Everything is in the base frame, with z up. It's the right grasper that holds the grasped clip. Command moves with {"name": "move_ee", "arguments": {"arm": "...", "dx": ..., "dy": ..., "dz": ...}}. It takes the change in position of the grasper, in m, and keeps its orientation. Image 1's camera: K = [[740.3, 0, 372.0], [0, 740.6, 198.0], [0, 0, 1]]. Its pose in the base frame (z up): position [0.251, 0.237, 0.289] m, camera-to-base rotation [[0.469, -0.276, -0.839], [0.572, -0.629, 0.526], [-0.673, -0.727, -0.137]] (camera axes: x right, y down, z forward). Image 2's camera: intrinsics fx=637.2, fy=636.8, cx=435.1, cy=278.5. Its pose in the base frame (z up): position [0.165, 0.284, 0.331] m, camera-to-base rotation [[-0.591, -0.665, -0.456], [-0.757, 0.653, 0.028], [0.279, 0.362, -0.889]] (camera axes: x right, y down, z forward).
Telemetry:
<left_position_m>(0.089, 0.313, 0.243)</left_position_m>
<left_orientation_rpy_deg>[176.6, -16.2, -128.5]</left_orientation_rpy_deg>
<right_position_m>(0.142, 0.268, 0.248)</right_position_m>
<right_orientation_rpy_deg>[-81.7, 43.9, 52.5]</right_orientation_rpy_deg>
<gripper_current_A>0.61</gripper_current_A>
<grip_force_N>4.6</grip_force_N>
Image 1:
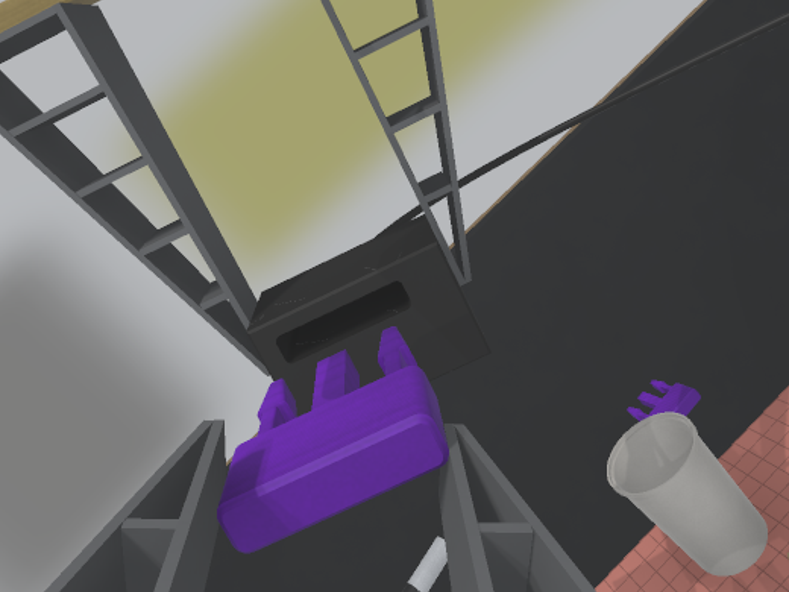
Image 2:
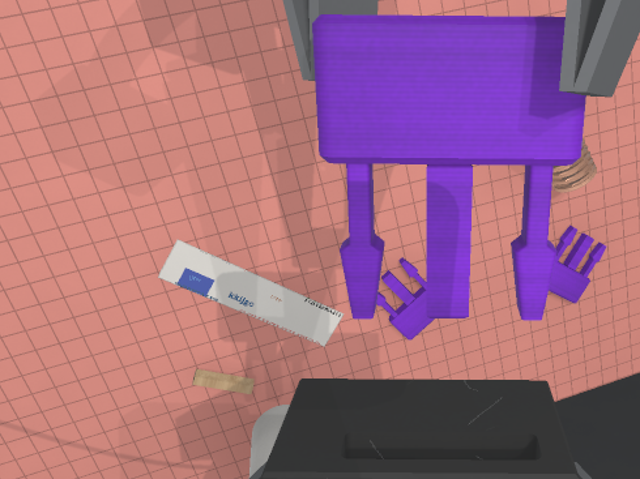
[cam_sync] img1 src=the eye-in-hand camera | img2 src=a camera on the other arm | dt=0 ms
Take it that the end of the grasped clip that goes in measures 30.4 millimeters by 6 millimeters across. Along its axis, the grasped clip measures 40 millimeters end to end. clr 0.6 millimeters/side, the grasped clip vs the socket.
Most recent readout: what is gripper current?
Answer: 0.61 A

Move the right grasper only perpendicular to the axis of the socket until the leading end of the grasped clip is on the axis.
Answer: {"name": "move_ee", "arguments": {"arm": "right", "dx": 0.000, "dy": 0.000, "dz": 0.000}}
